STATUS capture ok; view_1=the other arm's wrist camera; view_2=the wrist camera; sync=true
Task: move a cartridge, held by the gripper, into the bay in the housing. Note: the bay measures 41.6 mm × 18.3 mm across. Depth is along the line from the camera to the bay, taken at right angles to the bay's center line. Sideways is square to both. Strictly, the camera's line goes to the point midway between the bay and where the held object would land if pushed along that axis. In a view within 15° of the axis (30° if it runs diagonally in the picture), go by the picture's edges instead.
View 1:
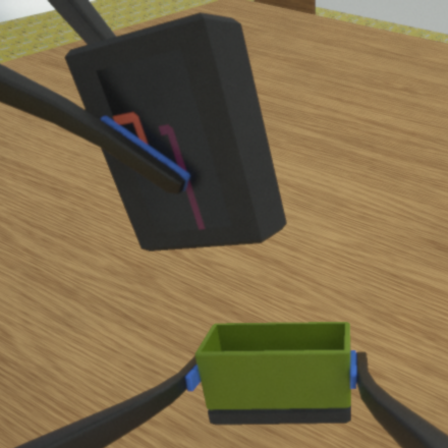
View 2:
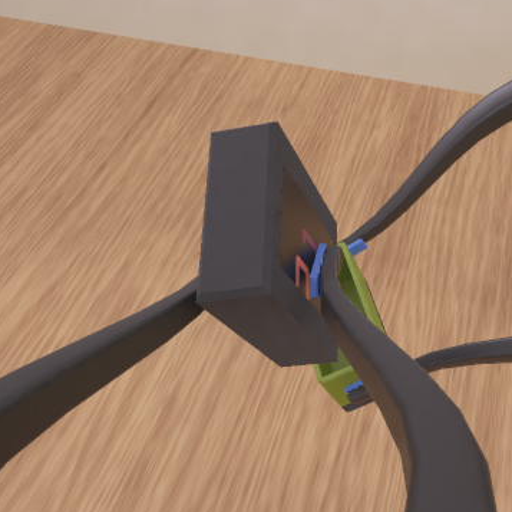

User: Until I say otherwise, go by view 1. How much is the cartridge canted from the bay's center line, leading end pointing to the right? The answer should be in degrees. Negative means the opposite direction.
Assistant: +8
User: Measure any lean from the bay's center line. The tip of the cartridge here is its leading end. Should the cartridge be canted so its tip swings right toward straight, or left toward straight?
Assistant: Left
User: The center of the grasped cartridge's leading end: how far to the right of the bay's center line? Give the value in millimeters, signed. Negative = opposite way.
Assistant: -14
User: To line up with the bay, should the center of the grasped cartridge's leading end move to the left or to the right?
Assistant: right
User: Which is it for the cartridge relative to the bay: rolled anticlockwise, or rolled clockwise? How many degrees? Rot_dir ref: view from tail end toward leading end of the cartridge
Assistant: clockwise, 18°
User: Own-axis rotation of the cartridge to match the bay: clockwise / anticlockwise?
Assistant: anticlockwise
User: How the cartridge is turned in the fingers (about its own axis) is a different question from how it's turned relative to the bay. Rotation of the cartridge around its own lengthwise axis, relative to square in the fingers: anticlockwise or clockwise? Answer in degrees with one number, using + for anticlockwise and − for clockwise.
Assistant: +2
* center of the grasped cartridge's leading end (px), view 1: (215, 240)
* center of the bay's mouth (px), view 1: (277, 336)
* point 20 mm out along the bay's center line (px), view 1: (270, 273)
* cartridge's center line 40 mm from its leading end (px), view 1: (160, 66)
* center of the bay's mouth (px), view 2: (332, 308)
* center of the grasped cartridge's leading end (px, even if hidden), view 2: (311, 294)
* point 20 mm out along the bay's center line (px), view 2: (309, 274)
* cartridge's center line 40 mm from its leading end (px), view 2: (249, 219)
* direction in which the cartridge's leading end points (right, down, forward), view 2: [0.21, 0.38, 0.90]
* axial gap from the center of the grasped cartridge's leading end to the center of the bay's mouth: 30 mm
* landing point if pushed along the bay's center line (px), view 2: (347, 344)
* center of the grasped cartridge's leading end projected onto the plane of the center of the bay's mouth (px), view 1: (231, 338)
